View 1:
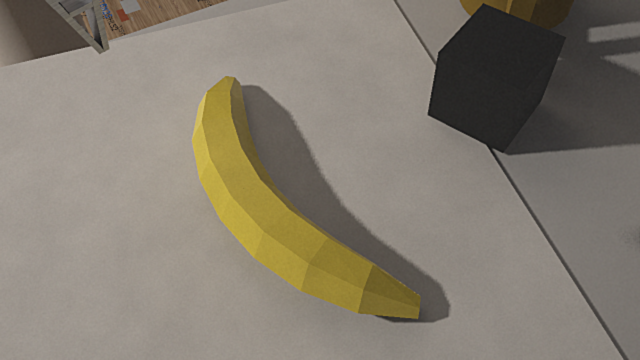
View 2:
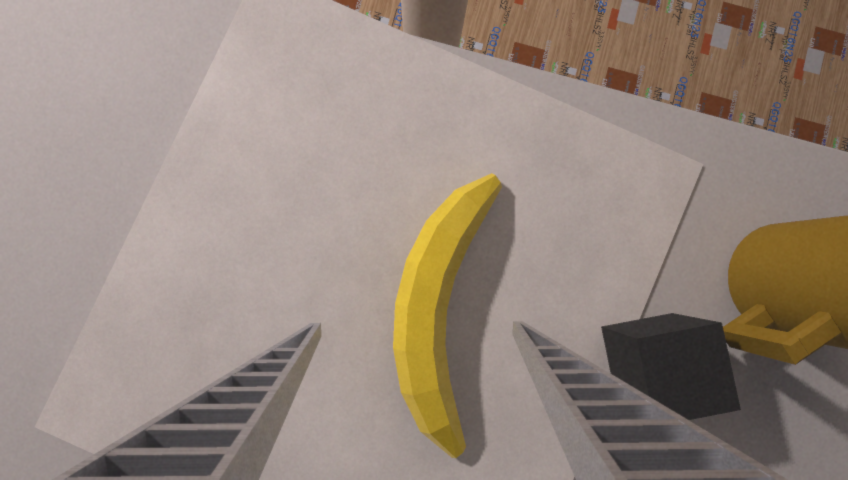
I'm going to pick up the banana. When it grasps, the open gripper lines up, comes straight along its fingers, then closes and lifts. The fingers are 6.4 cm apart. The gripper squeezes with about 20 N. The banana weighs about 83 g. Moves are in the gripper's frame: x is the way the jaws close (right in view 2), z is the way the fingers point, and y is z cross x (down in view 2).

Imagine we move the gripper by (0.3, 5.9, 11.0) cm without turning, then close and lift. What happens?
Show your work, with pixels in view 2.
Open fingertips: (369, 348) and (475, 347)
Their height above the table: 1.1 cm
Way in: clear.
The fingers overlap it by 1.7 cm from their tips.
Width at the pads: 3.1 cm
Once gripped, the pads press on it head-on.
Weight: about 83 g
Center of mass: (435, 308)
The pads can hold that.
Answer: It's held firmly, and lifts cleanly.
